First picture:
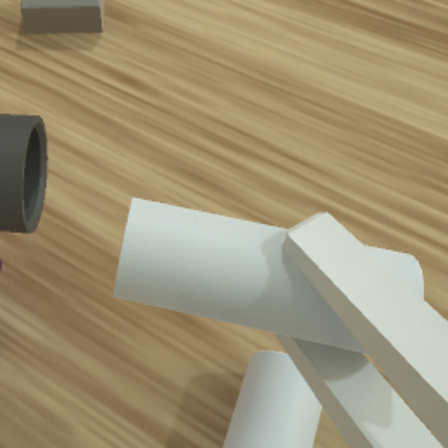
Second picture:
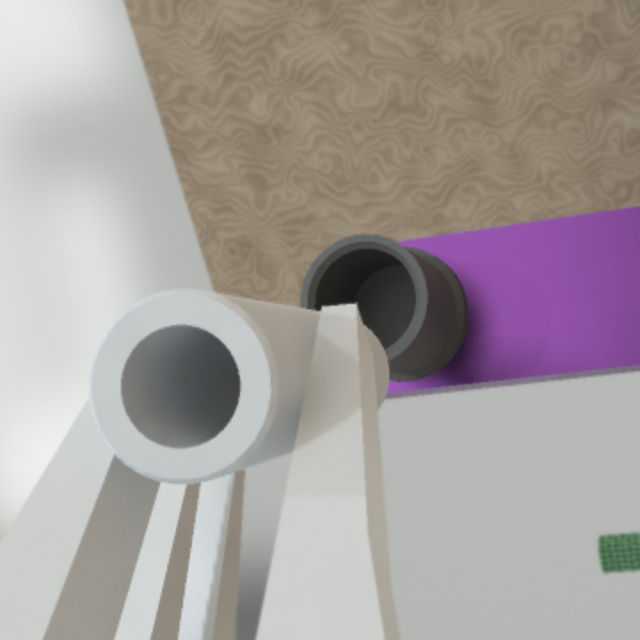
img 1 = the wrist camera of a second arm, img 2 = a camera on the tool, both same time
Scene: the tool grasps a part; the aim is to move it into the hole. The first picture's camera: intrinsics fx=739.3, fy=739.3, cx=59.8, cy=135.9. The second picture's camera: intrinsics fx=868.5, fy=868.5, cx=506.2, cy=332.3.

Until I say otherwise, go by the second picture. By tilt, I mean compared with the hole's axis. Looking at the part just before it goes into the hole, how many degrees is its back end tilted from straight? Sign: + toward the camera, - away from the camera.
+8°
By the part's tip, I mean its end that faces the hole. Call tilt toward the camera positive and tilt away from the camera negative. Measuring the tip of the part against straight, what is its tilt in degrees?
-8°
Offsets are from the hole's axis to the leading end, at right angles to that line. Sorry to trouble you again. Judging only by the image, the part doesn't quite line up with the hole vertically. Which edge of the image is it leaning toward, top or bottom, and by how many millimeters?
Bottom, 16.4 mm
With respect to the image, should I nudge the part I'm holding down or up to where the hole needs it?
up
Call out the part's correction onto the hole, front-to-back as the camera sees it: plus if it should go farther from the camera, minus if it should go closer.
+6.8 mm
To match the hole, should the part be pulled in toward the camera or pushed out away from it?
Pushed out
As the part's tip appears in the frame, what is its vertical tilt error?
Tip tilted up
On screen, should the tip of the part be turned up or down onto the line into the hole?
down
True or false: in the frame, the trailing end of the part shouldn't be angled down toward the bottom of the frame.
True
